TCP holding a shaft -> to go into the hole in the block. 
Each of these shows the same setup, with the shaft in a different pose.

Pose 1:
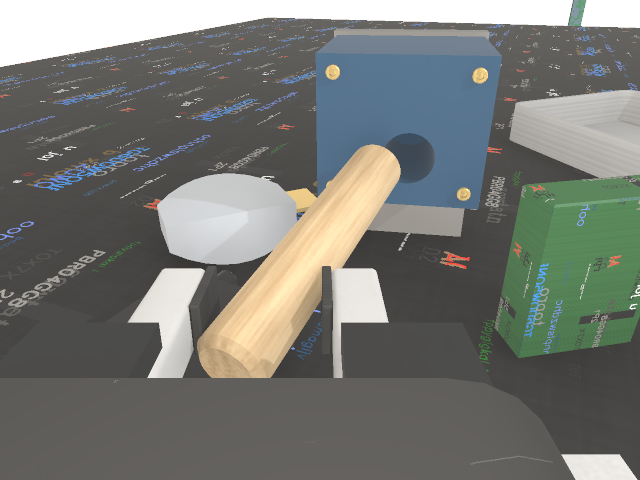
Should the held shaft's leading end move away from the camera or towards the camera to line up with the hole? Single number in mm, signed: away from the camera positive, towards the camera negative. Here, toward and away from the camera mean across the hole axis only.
-2

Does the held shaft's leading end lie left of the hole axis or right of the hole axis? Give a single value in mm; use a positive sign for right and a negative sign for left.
-9

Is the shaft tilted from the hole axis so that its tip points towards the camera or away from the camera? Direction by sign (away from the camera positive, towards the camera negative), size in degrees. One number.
-10.6
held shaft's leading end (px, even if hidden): (377, 165)
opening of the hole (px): (408, 158)
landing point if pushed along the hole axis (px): (378, 161)
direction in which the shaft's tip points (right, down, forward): [0.42, -0.57, 0.70]

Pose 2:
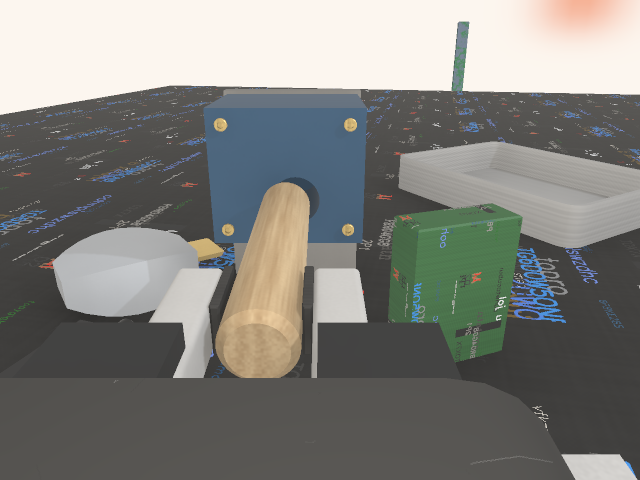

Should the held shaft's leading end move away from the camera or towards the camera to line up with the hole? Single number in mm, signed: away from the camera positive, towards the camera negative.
-1

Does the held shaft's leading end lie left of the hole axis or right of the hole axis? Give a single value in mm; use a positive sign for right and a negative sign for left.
-3

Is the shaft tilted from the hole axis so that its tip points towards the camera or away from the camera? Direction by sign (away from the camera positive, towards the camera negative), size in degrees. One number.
-0.8
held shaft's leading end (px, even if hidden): (286, 203)
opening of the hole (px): (295, 200)
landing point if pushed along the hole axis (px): (286, 200)
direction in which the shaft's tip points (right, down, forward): [0.00, -0.38, 0.92]

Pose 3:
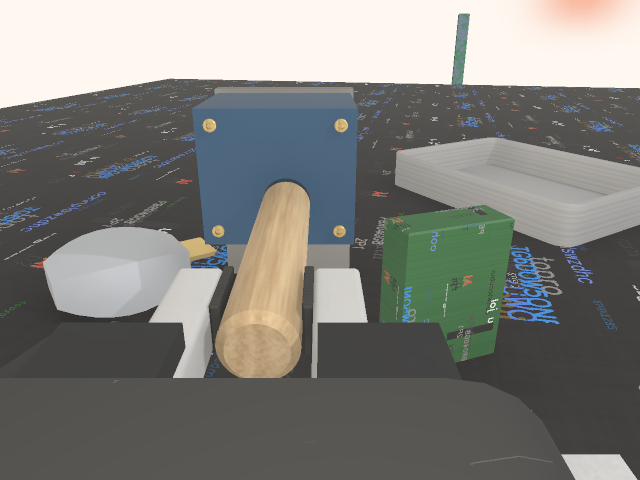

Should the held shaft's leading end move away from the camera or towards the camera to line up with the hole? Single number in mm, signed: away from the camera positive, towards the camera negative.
0

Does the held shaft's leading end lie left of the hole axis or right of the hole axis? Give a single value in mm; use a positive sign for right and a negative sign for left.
0

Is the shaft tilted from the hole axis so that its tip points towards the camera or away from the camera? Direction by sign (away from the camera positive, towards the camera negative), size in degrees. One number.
-0.2
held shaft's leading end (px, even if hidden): (286, 202)
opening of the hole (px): (286, 201)
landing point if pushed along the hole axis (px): (286, 201)
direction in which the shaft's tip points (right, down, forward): [0.00, -0.39, 0.92]

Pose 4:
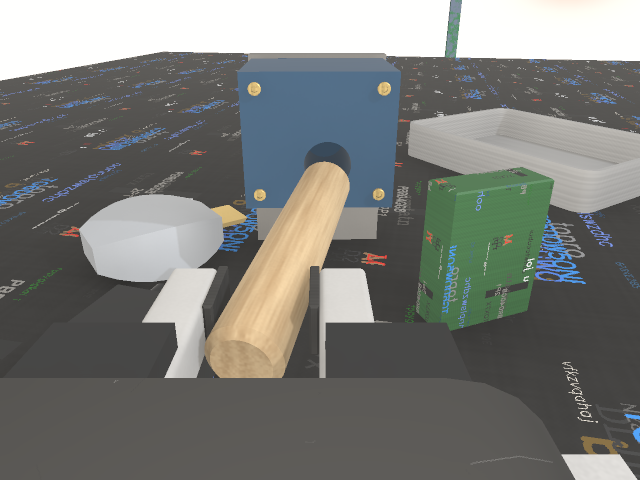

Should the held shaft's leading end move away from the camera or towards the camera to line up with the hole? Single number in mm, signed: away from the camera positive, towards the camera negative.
-3

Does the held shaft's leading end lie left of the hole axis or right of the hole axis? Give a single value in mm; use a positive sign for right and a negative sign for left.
-1

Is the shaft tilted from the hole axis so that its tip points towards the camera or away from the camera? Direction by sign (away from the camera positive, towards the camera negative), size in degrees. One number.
-3.7
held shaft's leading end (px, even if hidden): (326, 182)
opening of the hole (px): (327, 165)
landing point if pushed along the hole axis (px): (325, 172)
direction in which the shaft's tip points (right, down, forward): [0.20, -0.50, 0.85]

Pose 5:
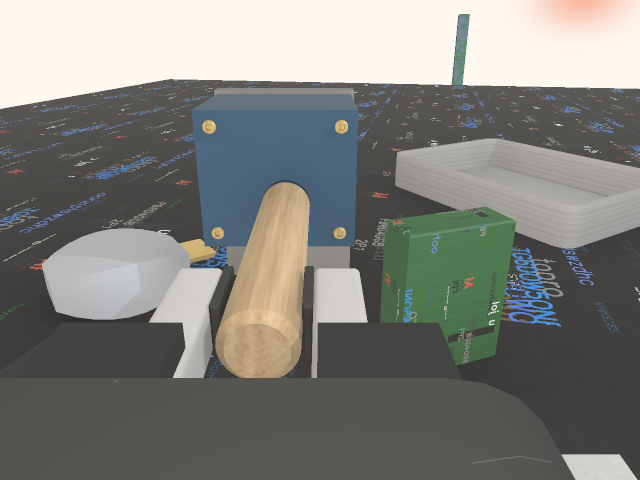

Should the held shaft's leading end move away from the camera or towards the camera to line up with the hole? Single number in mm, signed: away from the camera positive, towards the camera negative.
0

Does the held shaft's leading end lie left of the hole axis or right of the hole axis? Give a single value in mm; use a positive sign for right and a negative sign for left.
0

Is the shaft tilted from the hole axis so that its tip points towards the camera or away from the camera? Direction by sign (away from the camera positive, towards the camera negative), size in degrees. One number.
0.0
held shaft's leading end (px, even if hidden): (286, 203)
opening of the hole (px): (286, 203)
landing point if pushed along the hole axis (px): (286, 203)
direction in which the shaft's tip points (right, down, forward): [0.00, -0.38, 0.92]

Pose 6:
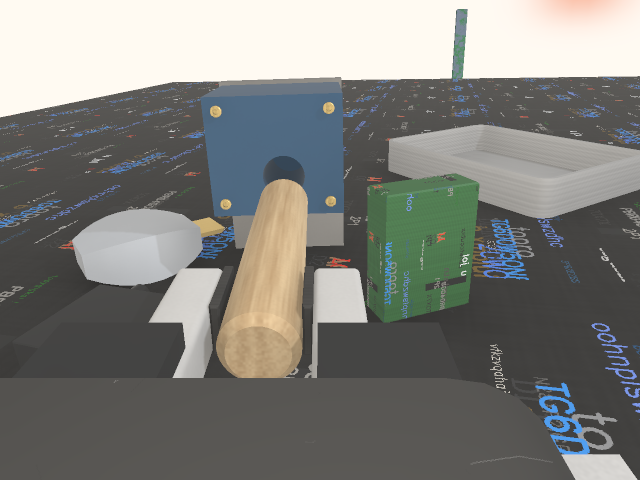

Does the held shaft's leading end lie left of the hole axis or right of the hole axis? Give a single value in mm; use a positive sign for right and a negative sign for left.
2

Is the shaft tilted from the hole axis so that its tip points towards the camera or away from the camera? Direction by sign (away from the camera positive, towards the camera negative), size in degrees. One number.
-1.0
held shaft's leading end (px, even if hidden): (284, 200)
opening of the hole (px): (283, 176)
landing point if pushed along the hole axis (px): (289, 176)
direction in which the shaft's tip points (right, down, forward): [-0.01, -0.40, 0.92]

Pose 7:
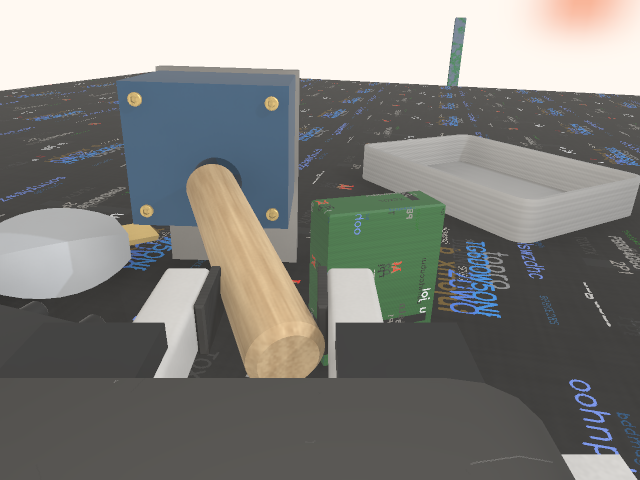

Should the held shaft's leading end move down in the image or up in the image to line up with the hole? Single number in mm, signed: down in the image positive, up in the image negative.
0

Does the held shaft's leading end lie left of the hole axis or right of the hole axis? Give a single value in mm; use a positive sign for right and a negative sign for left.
-2

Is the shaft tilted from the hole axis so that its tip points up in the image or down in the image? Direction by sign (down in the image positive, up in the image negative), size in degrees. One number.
-7.5
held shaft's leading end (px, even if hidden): (210, 185)
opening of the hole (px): (216, 182)
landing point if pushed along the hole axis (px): (212, 183)
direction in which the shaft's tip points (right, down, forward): [-0.35, -0.48, 0.81]

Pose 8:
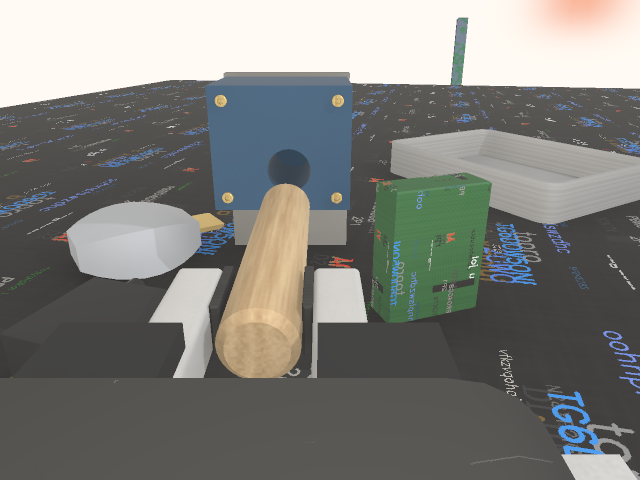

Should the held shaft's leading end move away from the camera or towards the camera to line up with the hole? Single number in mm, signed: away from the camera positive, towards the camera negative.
-6

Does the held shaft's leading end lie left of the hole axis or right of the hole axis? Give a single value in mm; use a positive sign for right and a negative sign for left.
2

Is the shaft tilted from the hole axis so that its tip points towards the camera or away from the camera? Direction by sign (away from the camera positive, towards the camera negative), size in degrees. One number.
0.0
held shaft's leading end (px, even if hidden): (286, 204)
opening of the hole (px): (288, 170)
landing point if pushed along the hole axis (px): (290, 185)
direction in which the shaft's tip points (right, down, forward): [0.00, -0.38, 0.93]
